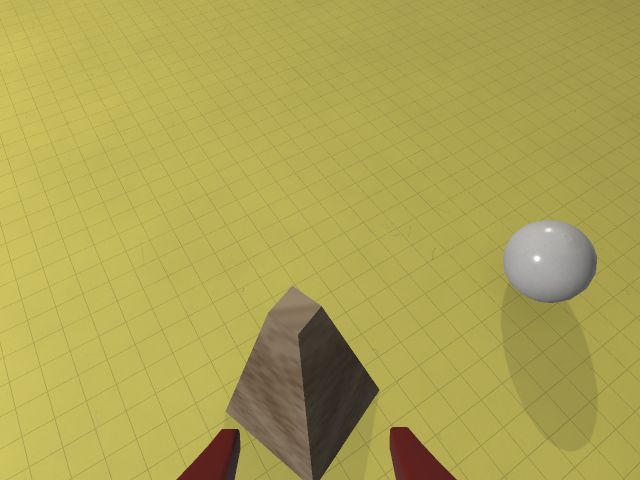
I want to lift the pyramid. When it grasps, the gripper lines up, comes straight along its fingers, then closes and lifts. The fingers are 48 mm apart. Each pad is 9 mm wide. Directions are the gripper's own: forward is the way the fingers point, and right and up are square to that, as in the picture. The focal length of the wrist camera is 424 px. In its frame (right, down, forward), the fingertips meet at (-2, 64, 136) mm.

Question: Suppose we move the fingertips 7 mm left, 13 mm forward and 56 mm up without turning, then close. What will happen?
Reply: It's held firmly, and lifts cleanly.

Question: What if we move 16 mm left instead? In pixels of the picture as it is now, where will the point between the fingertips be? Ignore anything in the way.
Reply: (263, 438)

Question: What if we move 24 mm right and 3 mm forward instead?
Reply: (388, 429)

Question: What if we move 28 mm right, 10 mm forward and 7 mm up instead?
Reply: (398, 397)

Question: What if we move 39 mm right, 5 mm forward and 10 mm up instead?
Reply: (434, 398)

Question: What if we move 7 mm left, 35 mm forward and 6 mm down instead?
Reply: (298, 386)

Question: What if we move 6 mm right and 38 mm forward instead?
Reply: (329, 369)
